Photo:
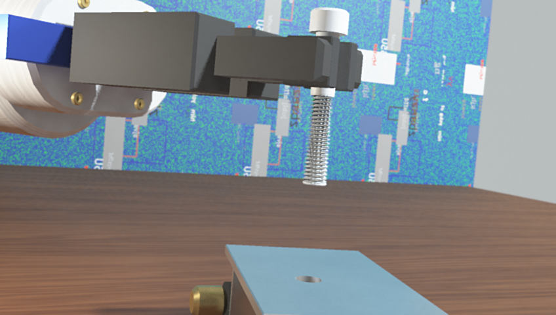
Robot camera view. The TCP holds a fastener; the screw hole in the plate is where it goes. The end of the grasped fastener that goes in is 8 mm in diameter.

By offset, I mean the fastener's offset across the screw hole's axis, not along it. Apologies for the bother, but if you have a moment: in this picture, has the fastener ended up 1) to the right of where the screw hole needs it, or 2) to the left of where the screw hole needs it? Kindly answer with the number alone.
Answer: 2
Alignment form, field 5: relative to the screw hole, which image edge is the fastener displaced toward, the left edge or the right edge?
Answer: Left edge
